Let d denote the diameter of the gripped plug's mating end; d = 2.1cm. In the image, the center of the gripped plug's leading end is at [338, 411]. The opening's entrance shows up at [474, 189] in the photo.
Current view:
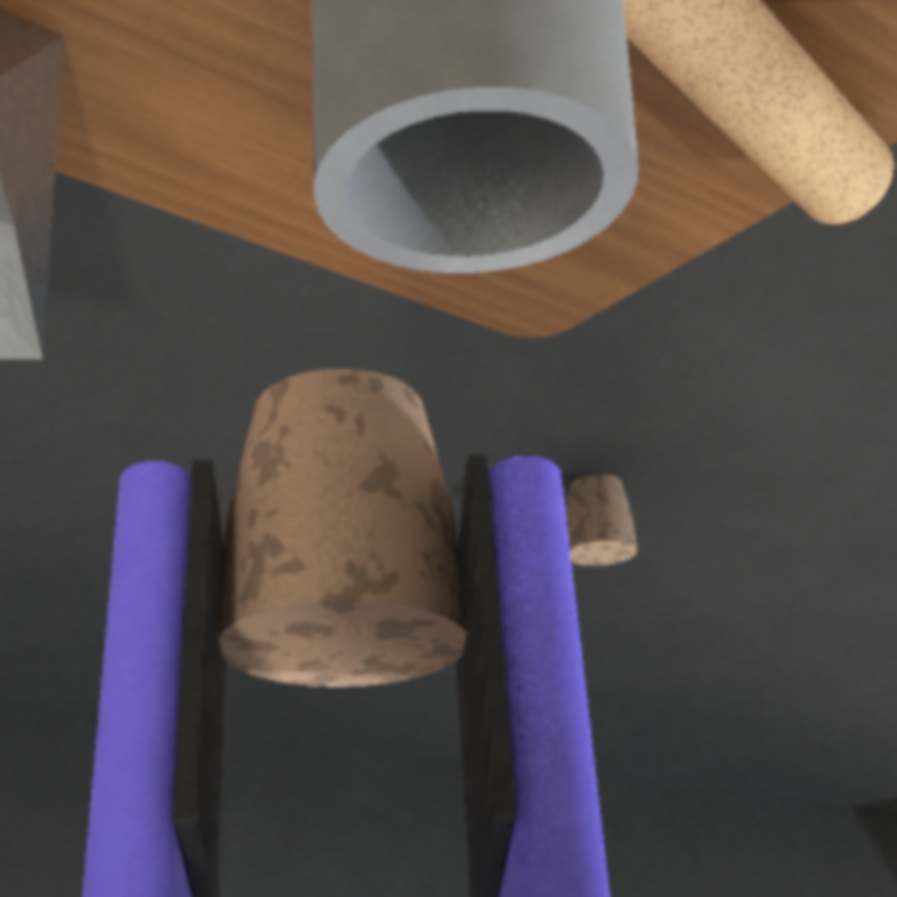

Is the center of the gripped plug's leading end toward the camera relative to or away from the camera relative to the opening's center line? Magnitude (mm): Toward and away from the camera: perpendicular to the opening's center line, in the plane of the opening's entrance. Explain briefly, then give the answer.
Leading end at [338, 411], opening at [474, 189]
Gap along the axis ≈ 12.2 mm
Pushed straight in, it lands at [337, 298]
Its miss has a component of 102.8 px away from the camera
Scale that way ≈ 5.81 px/mm
Offset = 102.8 / 5.81 = 17.7 mm
Answer: 17.7 mm away

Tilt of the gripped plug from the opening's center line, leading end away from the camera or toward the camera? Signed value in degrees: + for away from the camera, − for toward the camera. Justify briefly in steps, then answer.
Leading end at [338, 411]
20 mm back along its center line: [341, 608]
If it were straight, that would be at [341, 612]
The difference has a component of 4.1 px toward the camera
At about 3.43 px/mm, that's 4.1 / 3.43 = 1.2 mm
Its rear end leans asin(1.2 / 20) = 3° that way, so its leading end points away from the camera
Answer: +3

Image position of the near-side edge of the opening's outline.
[478, 110]

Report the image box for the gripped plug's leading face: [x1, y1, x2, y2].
[255, 369, 422, 450]

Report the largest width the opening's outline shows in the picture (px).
256

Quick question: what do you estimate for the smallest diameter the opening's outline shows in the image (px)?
145

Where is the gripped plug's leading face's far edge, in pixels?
[343, 450]

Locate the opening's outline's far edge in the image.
[471, 256]

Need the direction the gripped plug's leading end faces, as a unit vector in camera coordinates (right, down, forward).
[-0.01, -0.92, 0.39]

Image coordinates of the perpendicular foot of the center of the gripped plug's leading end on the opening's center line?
[480, 315]
